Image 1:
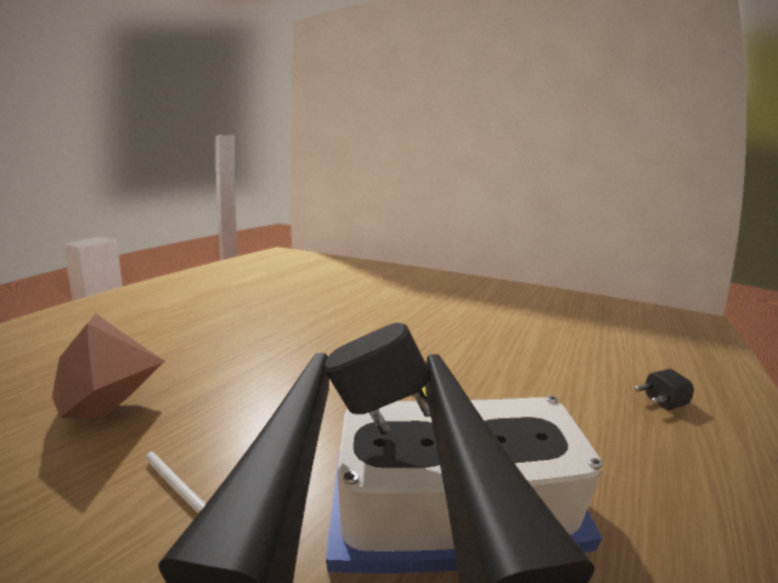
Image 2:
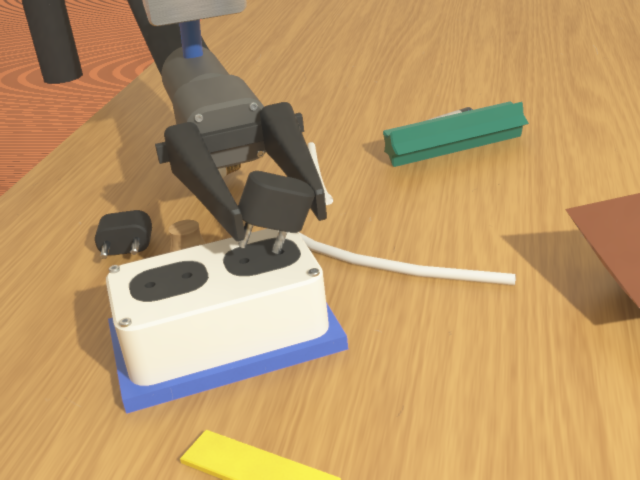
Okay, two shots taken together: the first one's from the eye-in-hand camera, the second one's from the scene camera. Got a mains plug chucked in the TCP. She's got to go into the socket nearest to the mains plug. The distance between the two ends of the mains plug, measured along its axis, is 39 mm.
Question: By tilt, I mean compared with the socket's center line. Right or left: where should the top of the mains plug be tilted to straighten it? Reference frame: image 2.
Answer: left
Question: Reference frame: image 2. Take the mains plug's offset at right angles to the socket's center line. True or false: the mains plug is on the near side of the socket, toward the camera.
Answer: True
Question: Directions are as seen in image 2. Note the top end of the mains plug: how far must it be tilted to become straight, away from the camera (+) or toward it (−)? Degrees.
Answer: -4°
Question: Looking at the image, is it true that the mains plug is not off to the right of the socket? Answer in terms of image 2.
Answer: Yes
